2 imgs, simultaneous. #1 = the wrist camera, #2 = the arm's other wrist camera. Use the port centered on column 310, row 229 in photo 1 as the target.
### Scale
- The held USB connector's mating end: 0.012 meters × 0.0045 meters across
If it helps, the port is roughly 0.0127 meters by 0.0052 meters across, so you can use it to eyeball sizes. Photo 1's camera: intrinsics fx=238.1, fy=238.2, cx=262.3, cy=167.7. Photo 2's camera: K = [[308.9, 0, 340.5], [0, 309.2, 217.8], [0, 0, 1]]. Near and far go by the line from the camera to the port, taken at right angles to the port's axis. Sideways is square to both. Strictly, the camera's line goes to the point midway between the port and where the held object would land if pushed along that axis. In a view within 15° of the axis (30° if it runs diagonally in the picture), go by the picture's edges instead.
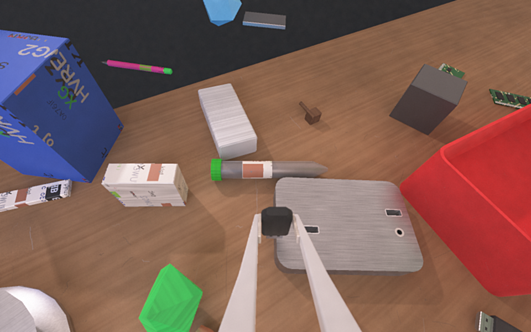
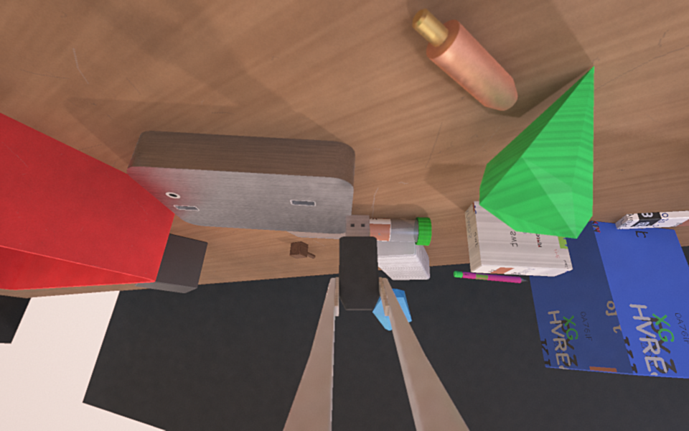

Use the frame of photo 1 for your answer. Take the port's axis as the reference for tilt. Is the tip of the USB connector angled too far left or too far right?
Too far right
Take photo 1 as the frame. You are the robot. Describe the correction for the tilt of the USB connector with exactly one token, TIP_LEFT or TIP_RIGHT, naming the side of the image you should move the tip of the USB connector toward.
TIP_LEFT
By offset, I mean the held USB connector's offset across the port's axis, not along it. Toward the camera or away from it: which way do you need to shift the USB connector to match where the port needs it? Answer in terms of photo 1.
Away
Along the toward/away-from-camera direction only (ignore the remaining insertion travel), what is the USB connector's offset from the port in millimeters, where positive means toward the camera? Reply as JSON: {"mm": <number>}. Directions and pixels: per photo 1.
{"mm": 22.4}
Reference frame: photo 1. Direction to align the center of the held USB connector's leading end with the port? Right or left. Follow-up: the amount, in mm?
21.5 mm right
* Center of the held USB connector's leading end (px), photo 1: (274,235)
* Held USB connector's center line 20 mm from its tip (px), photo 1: (275,226)
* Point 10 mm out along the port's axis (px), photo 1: (313,225)
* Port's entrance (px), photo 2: (303,203)
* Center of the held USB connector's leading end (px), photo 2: (357,216)
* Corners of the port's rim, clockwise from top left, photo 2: (291,200), (314,201), (314,205), (292,204)
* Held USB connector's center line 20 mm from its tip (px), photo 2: (358,254)
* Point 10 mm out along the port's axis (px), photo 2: (301,219)
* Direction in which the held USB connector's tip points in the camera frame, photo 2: [0.00, -0.92, 0.39]
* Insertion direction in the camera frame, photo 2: [0.06, -0.92, 0.39]
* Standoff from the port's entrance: 9.9 mm
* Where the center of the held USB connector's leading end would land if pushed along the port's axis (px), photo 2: (358,199)
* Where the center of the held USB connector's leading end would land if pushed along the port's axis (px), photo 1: (272,239)
